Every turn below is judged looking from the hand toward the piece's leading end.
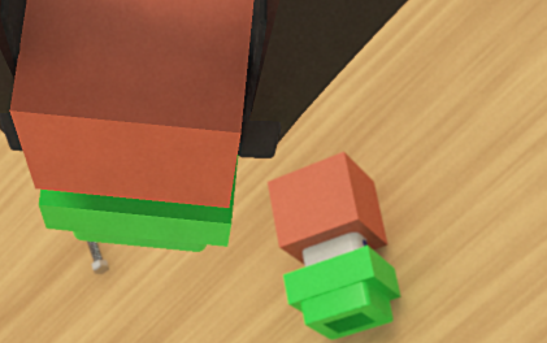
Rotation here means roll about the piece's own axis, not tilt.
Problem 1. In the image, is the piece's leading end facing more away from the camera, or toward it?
away

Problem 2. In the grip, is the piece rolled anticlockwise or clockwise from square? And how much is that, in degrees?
clockwise, 4.1°

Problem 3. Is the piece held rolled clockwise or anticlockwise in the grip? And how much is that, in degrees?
clockwise, 4.1°
